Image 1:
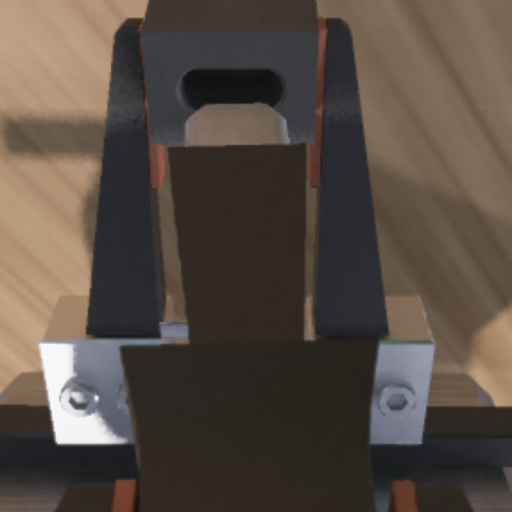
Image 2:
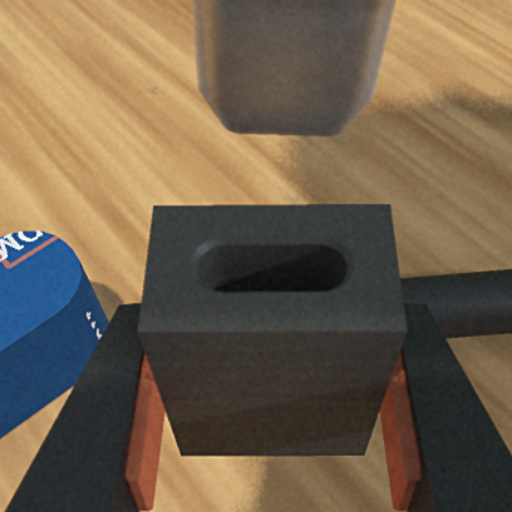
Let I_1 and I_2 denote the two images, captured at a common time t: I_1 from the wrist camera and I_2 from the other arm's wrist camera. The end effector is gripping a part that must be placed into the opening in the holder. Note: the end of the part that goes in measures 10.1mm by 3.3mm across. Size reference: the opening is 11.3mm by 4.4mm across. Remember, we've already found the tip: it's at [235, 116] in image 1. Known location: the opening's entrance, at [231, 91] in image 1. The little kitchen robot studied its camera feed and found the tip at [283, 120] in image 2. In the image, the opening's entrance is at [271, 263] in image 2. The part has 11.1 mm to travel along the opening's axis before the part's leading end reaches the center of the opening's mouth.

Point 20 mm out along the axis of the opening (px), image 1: [225, 182]
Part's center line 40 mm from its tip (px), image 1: [249, 397]
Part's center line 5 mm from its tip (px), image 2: [289, 47]
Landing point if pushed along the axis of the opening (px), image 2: [281, 240]
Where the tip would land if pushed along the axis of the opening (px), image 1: [237, 69]

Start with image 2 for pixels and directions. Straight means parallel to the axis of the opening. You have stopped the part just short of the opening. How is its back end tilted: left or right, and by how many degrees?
Right, 2.8°

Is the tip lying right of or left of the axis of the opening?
Right

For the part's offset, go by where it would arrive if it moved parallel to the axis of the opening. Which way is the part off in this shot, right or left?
It's off to the right.

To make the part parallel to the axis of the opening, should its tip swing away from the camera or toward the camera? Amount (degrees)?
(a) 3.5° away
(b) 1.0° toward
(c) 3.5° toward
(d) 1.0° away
c

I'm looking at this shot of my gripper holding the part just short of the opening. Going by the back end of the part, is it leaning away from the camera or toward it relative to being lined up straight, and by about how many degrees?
Toward the camera, 3.5°

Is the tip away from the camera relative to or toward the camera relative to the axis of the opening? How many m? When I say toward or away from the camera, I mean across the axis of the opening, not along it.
Away, 0.0023 m

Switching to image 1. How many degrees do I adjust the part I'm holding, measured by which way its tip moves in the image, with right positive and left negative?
3.1°

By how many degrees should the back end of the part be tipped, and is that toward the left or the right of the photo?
3.1°, toward the left.
